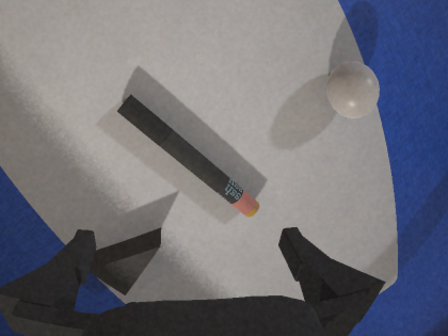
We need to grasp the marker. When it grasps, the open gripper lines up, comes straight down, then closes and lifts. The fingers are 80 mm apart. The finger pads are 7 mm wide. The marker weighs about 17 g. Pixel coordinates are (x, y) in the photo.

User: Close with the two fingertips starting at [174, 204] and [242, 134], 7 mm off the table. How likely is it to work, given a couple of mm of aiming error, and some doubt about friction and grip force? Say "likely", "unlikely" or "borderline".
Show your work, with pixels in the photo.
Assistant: Way in: clear.
The fingers overlap it by 9 mm from their tips.
Width at the pads: 15 mm
Once gripped, the pads press on it head-on.
Weight: about 17 g
Center of mass: [194, 161], 15 mm horizontally from the middle of where it's gripped
The pads can hold that.
Answer: likely
